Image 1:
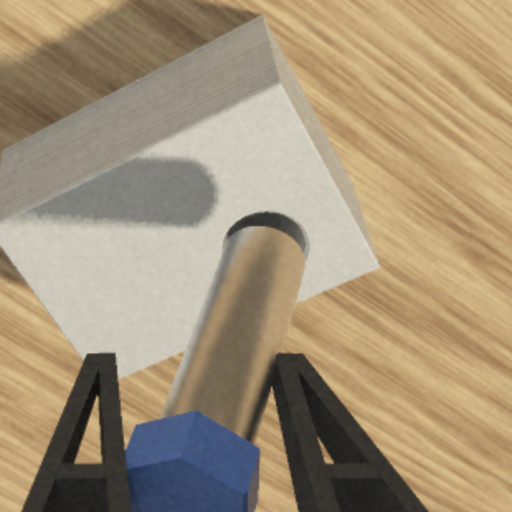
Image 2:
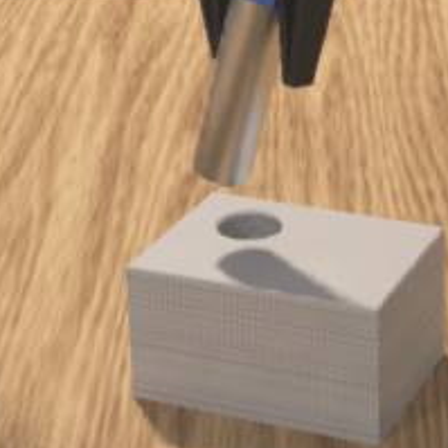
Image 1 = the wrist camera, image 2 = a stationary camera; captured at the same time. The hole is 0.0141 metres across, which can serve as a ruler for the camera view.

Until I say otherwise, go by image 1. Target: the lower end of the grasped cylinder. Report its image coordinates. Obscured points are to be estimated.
(265, 253)
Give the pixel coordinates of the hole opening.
(264, 249)
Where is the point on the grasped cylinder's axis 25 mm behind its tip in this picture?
(231, 358)
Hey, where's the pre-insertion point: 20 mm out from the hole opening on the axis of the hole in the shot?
(276, 316)
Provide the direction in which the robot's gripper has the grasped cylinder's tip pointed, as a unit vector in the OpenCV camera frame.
[0.34, -0.59, 0.73]
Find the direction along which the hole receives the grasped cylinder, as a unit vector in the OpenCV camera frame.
[0.07, -0.53, 0.84]
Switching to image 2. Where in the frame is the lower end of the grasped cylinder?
(220, 173)
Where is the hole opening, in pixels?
(250, 224)
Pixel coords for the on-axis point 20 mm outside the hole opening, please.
(247, 138)
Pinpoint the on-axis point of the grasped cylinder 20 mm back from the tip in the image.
(240, 93)
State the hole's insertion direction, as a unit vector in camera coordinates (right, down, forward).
[0.01, 0.96, 0.27]
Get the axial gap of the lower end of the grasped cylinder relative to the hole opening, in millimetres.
14.8
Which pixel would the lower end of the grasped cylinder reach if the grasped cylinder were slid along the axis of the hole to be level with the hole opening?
(222, 238)
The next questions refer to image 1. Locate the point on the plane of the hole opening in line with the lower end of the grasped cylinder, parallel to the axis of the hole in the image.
(257, 206)
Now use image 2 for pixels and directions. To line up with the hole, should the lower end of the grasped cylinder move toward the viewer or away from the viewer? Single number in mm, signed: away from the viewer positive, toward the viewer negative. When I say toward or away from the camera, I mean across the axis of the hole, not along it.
6.0
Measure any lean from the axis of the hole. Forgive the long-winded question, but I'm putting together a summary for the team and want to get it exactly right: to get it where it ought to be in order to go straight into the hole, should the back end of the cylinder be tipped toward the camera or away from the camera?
Away
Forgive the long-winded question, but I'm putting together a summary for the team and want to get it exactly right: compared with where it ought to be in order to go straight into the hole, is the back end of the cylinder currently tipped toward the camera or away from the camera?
Toward
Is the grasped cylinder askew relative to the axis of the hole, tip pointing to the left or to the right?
left
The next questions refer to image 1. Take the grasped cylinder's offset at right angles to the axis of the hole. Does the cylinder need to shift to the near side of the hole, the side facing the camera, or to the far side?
far
